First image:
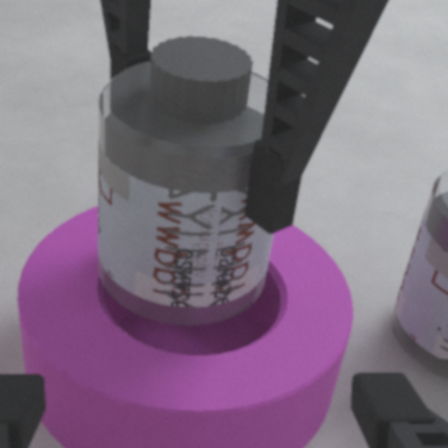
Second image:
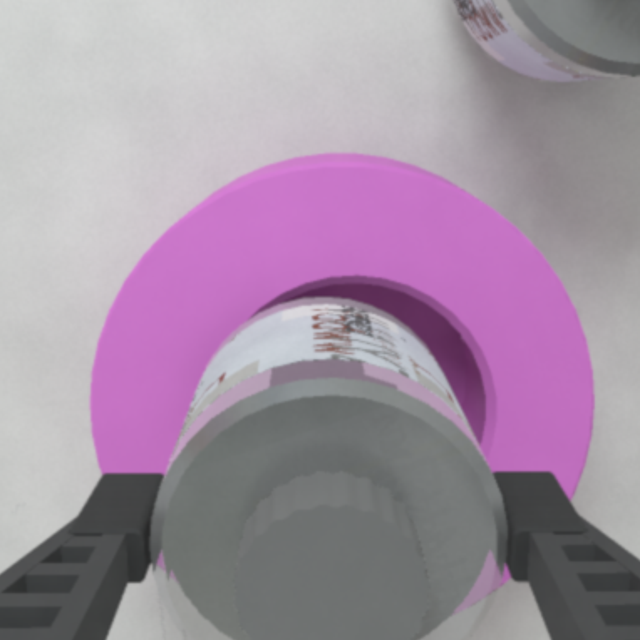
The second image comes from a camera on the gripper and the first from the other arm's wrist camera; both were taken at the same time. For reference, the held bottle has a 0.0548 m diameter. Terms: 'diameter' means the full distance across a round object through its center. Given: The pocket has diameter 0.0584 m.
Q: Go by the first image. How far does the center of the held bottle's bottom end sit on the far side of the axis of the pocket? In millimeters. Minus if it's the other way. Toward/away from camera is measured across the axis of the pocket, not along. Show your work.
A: The first image: leading end at (181, 271), pocket at (193, 287)
The second image: leading end at (322, 420), pocket at (352, 417)
Let g be the gap along the axis, d the offset away from the first image's camera, and s the offset to the right in the first image
s ≈ -4.2 mm
In the first image it looks 4.9 mm out along the axis: 0.76 g + 0.65 d + 0.01 s = 4.9
In the second image it looks 0.2 mm out along the axis: 0.32 g - 0.67 d - 0.67 s = 0.2
Solving: g = 2.2 mm, d = 5.0 mm
Answer: 5.0
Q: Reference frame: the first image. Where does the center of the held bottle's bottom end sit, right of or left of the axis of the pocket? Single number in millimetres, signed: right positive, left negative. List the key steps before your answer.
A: Leading end at (181, 271), pocket at (193, 287)
Gap along the axis ≈ 2.3 mm
Pushed straight in, it lands at (181, 276)
Its miss has a component of 12.6 px left
Scale that way ≈ 3.03 px/mm
Offset = 12.6 / 3.03 = 4.2 mm
Answer: -4.2
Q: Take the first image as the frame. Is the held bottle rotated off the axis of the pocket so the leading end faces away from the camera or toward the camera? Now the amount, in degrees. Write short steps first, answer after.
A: If it were straight, the held bottle would be seen about 51° from end-on
It's seen about 50° from end-on
Its rear end leans 51 - 50 = 1° toward the camera, so its leading end points away from the camera
Answer: Away, 1°
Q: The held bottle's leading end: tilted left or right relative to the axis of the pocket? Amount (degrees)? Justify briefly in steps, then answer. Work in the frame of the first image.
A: Leading end at (181, 271)
50 mm back along its center line: (194, 138)
If it were straight, that would be at (192, 137)
The difference has a component of 2.2 px right
At about 3.47 px/mm, that's 2.2 / 3.47 = 0.6 mm
Its rear end leans asin(0.6 / 50) = 1° that way, so its leading end points left
Answer: Left, 1°
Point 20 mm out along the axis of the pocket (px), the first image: (197, 238)
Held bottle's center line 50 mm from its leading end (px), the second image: (327, 519)
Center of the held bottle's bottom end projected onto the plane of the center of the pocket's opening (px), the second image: (322, 417)
